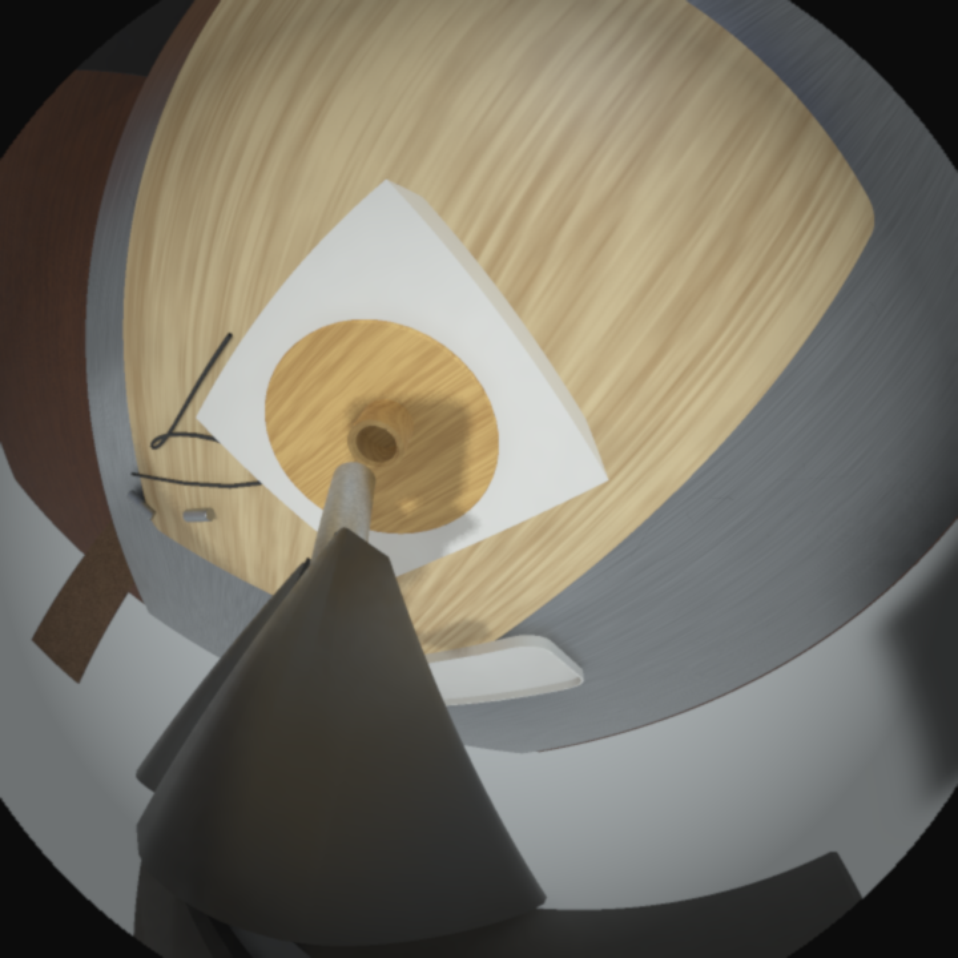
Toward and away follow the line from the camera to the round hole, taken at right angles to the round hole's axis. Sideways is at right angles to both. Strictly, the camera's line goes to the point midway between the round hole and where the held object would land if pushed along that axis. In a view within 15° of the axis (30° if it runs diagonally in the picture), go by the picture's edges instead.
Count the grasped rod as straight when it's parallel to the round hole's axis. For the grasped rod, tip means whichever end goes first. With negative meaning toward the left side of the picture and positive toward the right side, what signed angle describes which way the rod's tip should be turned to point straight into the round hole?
+10°

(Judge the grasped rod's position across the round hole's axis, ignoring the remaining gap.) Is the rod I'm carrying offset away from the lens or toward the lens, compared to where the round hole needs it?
It's offset toward the lens.
